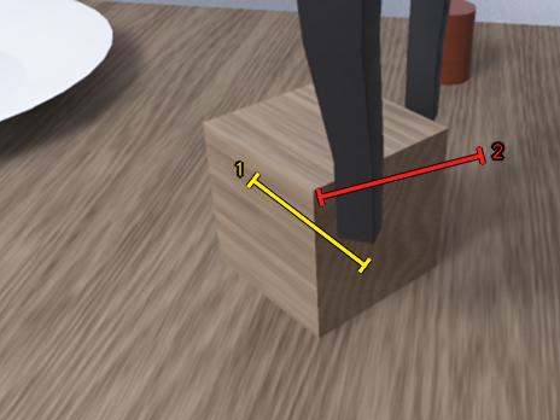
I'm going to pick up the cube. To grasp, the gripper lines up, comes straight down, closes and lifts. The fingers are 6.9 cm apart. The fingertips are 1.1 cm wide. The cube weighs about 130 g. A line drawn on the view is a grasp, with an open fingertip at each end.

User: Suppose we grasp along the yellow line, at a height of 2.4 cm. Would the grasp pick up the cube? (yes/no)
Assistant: yes
